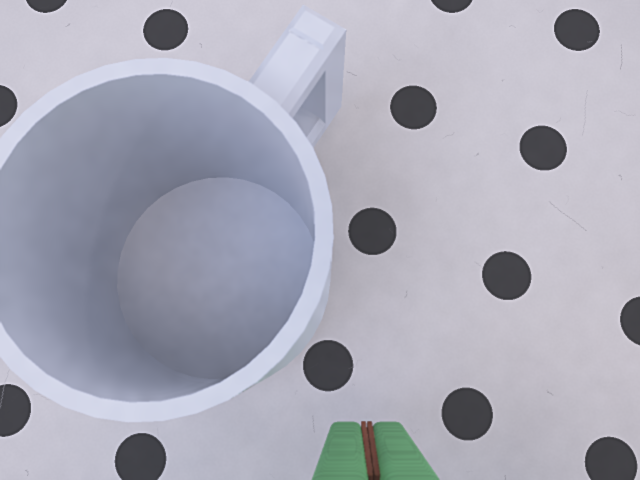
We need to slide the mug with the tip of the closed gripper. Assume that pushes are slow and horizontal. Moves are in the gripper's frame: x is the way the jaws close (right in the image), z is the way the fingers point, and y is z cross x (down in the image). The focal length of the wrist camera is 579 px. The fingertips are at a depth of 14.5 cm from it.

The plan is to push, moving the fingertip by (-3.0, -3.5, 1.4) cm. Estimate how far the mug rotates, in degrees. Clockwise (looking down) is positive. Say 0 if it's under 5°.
0

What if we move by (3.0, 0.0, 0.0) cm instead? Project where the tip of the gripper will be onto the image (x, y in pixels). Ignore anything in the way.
(486, 441)
